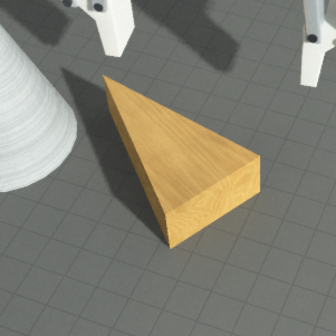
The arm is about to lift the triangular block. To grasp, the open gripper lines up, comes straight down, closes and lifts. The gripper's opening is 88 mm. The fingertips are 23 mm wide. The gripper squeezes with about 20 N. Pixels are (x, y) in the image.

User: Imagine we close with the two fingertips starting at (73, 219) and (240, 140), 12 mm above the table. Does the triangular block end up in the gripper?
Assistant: Yes.
